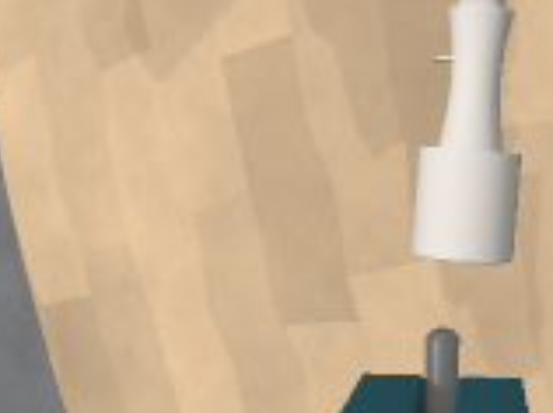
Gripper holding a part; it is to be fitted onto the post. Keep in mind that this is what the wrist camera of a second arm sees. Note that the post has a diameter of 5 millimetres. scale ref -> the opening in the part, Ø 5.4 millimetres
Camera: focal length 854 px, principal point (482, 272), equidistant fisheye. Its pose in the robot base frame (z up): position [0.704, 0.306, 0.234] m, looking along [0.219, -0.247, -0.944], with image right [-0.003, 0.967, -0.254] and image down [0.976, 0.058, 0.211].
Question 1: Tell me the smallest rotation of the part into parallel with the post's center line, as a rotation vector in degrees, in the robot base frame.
[0, 3, 3]

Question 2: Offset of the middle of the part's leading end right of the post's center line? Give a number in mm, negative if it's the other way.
2.7

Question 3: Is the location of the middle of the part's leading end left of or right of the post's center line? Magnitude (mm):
Right, 2.7 mm

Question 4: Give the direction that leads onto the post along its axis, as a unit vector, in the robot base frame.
[1.00, 0.00, 0.07]

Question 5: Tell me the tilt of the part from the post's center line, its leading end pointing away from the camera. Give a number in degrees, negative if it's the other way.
-1.7

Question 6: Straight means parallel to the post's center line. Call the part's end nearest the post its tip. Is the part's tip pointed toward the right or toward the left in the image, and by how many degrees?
Toward the left, 3.2°

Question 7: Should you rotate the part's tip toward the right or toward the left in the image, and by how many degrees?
Toward the right, 3.2°

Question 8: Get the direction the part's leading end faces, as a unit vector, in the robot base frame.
[0.99, -0.05, 0.12]

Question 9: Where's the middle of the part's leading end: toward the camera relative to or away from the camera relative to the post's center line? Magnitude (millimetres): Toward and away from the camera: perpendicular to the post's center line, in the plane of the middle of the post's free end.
Unclear from this view: somewhere between 7.0 mm toward and 4.0 mm away. A closer look or another angle would help.

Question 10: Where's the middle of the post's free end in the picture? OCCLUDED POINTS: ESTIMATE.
(442, 329)

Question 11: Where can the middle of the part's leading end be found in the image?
(462, 257)

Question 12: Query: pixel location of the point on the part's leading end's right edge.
(512, 261)

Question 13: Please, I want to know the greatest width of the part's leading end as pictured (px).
101 px

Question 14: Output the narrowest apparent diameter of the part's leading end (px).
10 px

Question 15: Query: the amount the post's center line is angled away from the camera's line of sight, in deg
77.5°

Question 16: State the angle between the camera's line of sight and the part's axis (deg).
84.1°

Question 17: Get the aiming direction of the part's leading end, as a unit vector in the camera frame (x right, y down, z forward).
[-0.08, 0.99, 0.12]

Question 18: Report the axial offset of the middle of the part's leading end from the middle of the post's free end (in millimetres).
11.3 mm

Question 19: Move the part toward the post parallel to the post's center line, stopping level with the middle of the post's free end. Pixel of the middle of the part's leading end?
(461, 333)

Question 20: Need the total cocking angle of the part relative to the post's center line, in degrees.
3.7°
